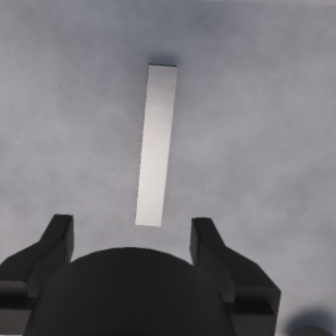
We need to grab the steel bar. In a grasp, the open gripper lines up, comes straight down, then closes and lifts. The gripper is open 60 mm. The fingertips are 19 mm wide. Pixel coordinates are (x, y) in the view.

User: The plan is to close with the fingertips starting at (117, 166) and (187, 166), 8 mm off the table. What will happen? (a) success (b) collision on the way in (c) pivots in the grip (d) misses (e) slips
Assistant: a
